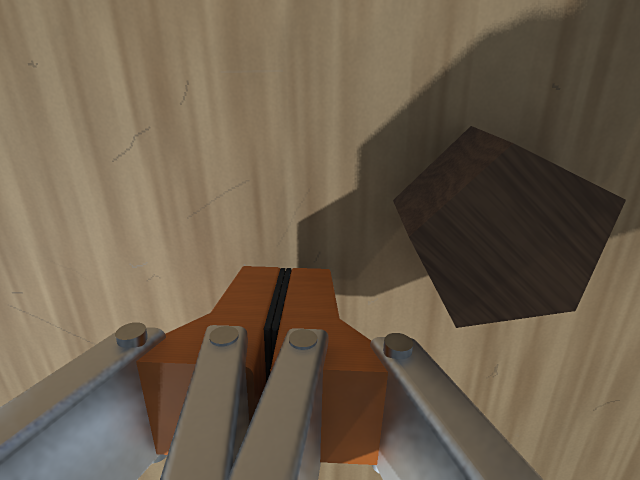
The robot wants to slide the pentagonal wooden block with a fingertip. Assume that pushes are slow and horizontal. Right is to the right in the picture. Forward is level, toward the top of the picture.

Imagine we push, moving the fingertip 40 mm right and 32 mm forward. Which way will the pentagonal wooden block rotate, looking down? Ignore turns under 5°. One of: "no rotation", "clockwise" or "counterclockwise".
clockwise
